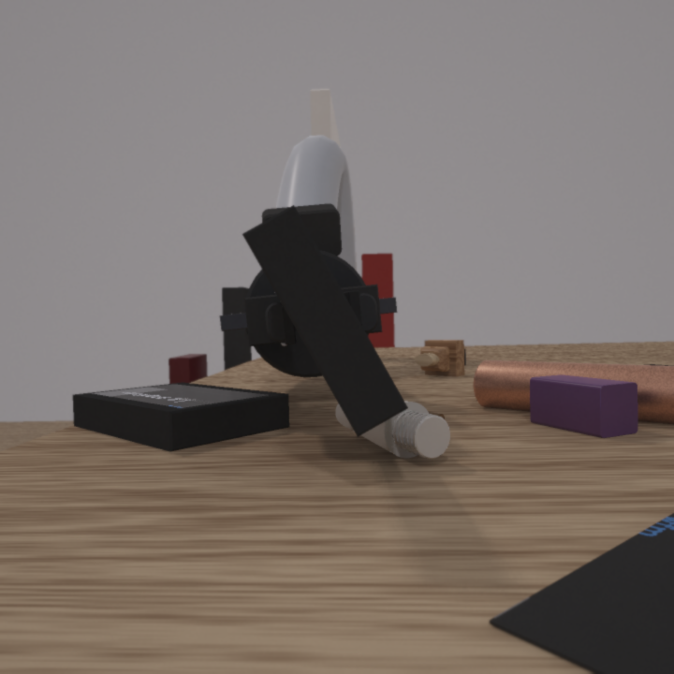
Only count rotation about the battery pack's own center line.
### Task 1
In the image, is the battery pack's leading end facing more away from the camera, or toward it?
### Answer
toward
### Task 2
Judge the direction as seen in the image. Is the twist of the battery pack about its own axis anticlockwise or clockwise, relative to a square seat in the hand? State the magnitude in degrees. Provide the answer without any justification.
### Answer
anticlockwise, 23°
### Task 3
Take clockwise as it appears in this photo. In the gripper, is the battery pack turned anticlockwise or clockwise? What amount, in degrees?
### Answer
anticlockwise, 23°
